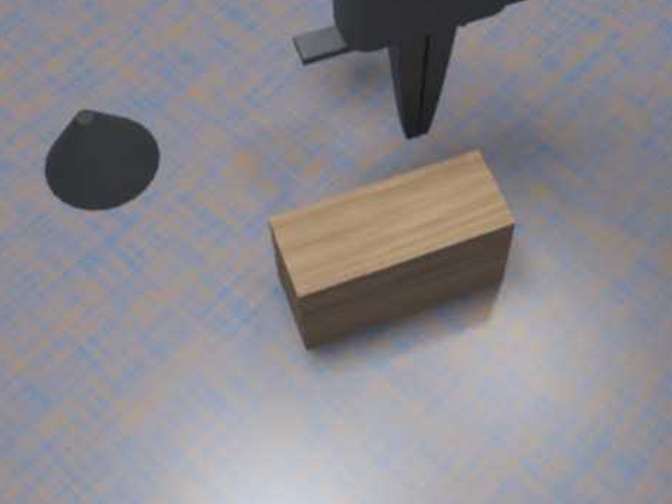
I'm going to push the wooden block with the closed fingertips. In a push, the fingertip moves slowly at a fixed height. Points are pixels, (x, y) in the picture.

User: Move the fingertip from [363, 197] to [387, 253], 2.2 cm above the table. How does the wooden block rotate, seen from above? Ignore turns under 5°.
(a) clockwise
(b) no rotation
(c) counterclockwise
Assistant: b
